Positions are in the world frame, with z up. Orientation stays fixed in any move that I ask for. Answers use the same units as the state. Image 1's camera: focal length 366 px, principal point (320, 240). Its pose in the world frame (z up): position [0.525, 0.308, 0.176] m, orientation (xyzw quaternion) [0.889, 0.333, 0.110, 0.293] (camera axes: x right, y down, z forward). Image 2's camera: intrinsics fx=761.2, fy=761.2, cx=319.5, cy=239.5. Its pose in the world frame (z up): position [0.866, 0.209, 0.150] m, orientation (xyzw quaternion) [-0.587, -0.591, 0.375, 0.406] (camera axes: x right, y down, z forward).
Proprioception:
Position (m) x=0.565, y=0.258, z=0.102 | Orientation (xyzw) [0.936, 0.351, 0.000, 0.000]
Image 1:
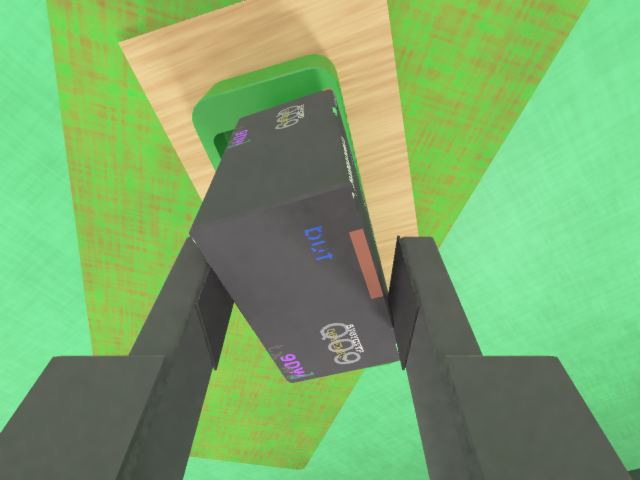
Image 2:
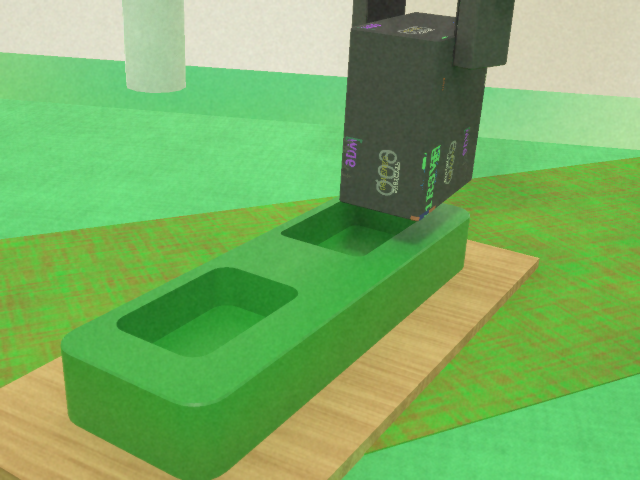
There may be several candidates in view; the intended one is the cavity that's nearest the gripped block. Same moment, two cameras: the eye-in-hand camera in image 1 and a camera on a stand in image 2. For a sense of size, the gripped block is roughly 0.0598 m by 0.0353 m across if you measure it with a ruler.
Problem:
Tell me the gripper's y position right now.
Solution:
0.258 m
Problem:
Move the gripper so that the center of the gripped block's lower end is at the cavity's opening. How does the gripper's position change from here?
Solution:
x=-0.001, y=-0.020, z=-0.015
